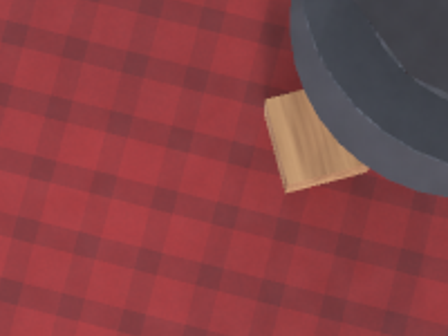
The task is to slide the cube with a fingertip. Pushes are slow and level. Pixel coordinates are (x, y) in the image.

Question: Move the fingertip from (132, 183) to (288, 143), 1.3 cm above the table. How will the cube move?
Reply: It slides along with almost no turn.
